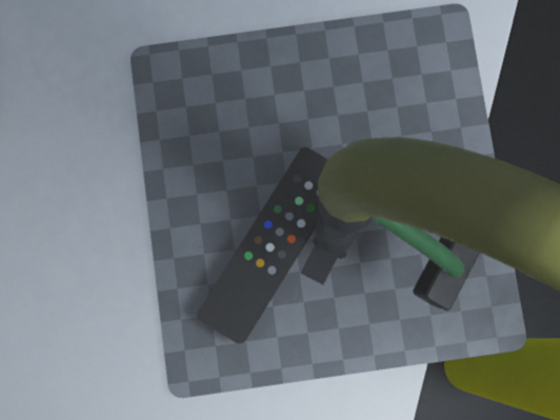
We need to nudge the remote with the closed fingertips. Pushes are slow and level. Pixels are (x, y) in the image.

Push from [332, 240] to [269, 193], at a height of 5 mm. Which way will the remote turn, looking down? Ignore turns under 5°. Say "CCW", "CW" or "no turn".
CCW
